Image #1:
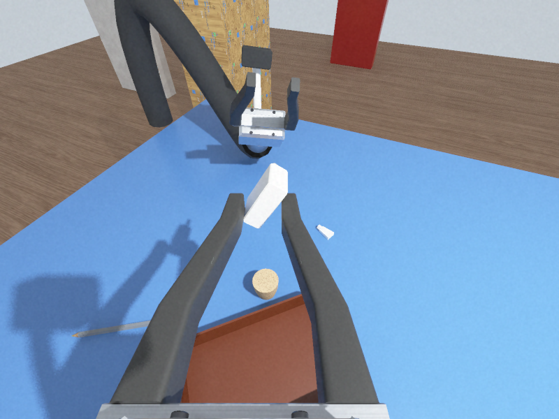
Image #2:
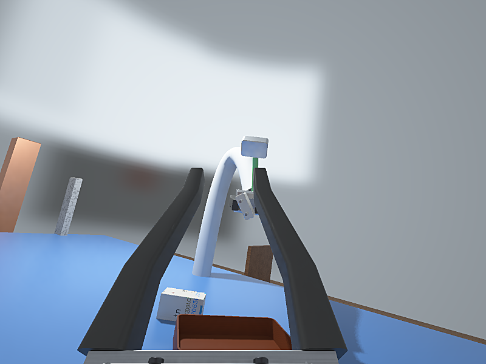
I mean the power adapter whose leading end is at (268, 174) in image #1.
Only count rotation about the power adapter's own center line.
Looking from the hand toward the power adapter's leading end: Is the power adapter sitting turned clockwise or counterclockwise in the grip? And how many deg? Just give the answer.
clockwise, 32°
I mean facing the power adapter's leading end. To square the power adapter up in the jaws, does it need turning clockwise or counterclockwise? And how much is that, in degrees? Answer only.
clockwise, 32°
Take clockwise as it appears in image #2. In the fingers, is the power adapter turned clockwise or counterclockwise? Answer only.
counterclockwise
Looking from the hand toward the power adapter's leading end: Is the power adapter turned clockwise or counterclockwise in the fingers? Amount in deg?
clockwise, 32°
